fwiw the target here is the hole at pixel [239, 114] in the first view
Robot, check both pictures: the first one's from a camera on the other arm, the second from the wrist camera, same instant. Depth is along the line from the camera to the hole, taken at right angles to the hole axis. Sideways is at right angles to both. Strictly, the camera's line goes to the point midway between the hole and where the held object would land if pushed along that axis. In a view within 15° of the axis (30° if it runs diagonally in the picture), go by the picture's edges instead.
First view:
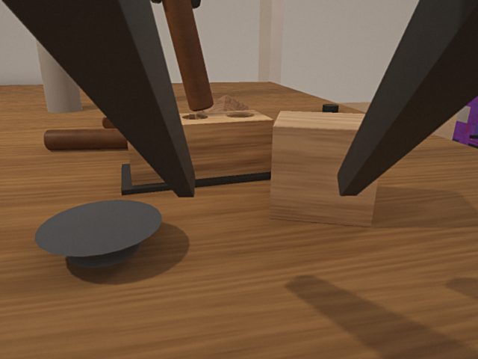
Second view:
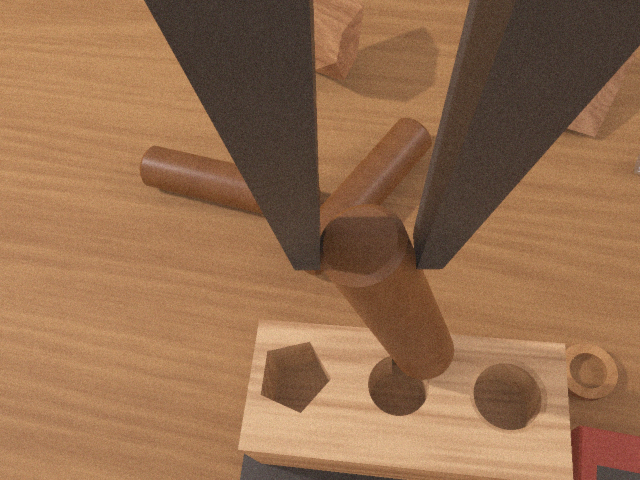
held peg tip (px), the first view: (202, 108)
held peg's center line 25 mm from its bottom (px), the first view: (195, 81)
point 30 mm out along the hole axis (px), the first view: (239, 81)
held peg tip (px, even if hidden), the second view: (424, 351)
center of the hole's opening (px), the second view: (508, 394)
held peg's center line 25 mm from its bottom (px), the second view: (413, 331)
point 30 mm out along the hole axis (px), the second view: (523, 376)
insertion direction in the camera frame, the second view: [0.10, 0.44, 0.89]
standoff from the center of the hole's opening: 6 mm
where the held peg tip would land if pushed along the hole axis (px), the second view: (423, 355)
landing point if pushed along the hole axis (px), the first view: (202, 114)
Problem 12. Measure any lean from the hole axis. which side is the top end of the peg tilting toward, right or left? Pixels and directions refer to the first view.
left
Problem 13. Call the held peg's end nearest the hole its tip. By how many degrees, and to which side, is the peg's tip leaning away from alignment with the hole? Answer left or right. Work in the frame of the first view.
12 degrees, right
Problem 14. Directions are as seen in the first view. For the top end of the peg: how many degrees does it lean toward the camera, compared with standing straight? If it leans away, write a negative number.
+4°
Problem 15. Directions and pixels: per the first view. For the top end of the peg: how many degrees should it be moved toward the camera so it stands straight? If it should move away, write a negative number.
-4°
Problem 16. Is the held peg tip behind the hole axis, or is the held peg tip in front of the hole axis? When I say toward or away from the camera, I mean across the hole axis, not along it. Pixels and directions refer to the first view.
behind
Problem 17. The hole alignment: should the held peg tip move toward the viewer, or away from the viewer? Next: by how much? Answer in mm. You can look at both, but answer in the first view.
5 mm toward
